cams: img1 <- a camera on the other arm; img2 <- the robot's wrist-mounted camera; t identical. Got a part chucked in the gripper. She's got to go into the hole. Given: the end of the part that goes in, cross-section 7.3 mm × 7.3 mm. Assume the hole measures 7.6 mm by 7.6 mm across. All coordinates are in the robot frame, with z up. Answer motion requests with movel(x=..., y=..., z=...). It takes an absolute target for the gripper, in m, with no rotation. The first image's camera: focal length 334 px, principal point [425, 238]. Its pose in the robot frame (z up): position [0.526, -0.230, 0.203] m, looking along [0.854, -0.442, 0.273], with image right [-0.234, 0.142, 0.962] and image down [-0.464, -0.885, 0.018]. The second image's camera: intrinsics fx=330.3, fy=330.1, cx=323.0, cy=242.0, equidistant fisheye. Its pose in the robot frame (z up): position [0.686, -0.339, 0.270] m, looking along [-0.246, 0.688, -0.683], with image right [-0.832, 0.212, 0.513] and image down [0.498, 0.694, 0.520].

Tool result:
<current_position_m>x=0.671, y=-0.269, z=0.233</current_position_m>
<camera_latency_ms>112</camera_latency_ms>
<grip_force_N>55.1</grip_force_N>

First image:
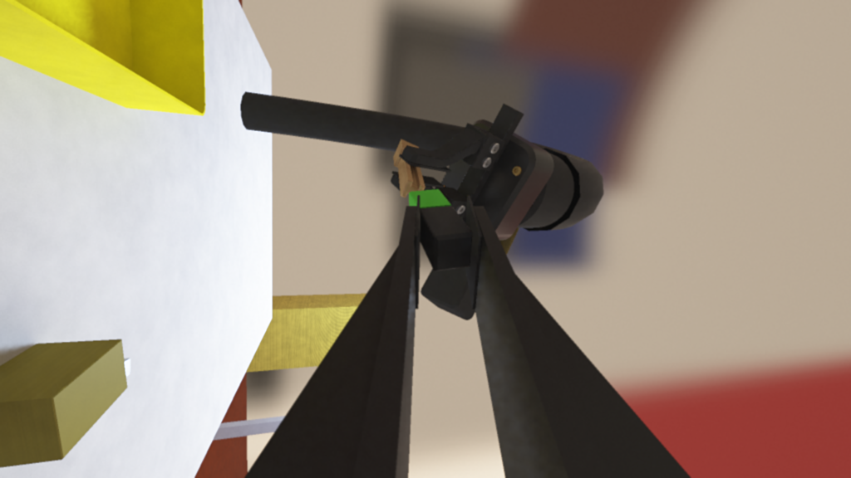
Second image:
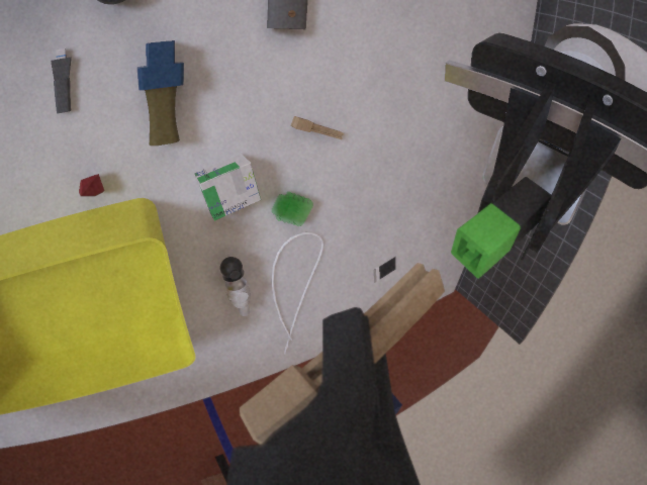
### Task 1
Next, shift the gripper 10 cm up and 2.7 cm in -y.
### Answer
movel(x=0.671, y=-0.296, z=0.333)

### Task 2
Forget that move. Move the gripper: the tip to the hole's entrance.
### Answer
movel(x=0.659, y=-0.270, z=0.235)
